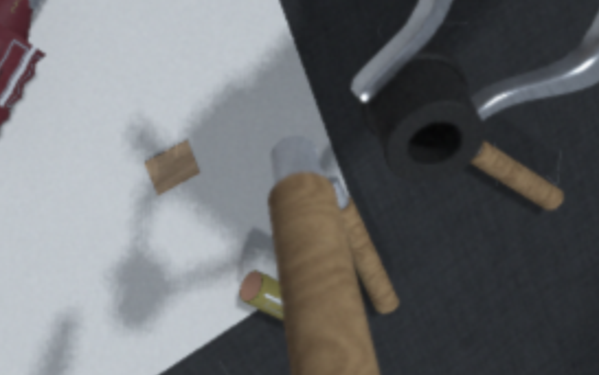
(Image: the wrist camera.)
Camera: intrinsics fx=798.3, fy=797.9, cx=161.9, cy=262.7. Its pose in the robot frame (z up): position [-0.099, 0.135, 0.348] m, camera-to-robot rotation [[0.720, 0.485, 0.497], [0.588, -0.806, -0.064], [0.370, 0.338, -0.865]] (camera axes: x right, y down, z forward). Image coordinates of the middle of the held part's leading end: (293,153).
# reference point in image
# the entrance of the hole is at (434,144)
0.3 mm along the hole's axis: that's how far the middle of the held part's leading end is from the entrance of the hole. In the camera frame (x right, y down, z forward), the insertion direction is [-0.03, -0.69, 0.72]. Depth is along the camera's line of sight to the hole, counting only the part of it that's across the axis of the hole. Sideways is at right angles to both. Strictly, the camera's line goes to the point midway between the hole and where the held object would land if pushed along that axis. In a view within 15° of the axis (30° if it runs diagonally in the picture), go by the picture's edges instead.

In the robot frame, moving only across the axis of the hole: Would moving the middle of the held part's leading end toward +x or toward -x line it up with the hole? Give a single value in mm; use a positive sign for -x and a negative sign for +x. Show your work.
Move to the right ≈ 28.2 mm, along [0.36, 0.81, 0.46]
Move away from the viewer ≈ 11.4 mm, along [0.93, -0.31, -0.18]
x: 28.2 × 0.36 + 11.4 × 0.93 = 20.8 mm
Answer: -20.8

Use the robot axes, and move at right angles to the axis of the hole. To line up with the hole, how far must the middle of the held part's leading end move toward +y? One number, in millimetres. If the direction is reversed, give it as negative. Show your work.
Move to the right ≈ 28.2 mm, along [0.36, 0.81, 0.46]
Move away from the viewer ≈ 11.4 mm, along [0.93, -0.31, -0.18]
y: 28.2 × 0.81 + 11.4 × -0.31 = 19.3 mm
Answer: 19.3

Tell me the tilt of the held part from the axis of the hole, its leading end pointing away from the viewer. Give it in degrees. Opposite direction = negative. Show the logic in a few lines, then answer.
Leading end at (293,153)
50 mm back along its center line: (325,327)
If it were straight, that would be at (336,328)
The difference has a component of 4.3 px toward the viewer
At about 3.86 px/mm, that's 4.3 / 3.86 = 1.1 mm
Its back end leans asin(1.1 / 50) = 1° that way, so its leading end points away from the viewer
Answer: 1

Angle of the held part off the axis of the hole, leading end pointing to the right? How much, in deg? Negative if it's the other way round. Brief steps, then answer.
Leading end at (293,153)
50 mm back along its center line: (325,327)
If it were straight, that would be at (336,328)
The difference has a component of 9.0 px to the left
At about 5.93 px/mm, that's 9.0 / 5.93 = 1.5 mm
Its back end leans asin(1.5 / 50) = 2° that way, so its leading end points to the right
Answer: 2

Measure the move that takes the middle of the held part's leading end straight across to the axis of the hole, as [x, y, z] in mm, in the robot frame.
[20.8, 19.3, 11.1]

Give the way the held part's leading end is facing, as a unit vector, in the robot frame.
[0.03, 0.51, -0.86]

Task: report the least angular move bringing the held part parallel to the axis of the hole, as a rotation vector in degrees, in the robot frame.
[-1, 2, 1]

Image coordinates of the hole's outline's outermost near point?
(429,124)

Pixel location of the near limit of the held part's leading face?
(286,137)

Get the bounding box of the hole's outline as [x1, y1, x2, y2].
[408, 122, 461, 165]

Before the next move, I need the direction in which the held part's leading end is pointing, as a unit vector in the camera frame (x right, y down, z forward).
[0.01, -0.69, 0.72]

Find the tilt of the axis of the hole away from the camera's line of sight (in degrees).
40

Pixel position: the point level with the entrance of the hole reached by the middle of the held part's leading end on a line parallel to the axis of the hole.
(293,152)
